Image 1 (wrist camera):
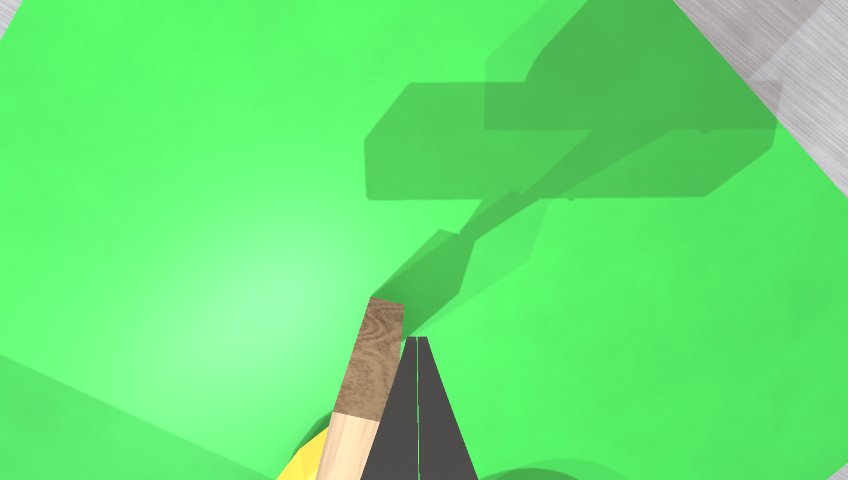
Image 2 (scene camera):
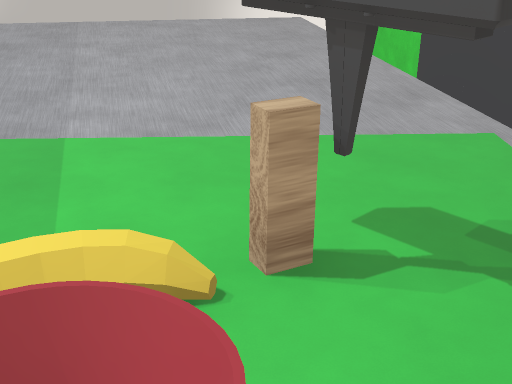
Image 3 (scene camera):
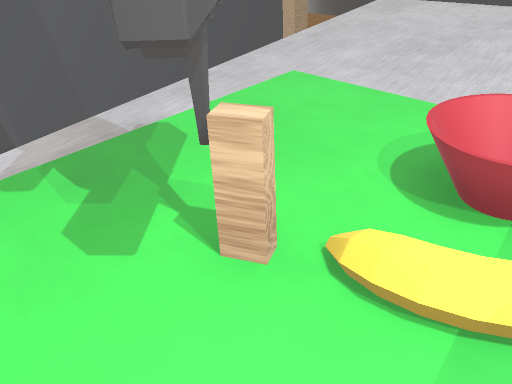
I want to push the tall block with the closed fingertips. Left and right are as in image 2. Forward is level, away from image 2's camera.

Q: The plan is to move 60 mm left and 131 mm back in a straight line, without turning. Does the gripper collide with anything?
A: No.
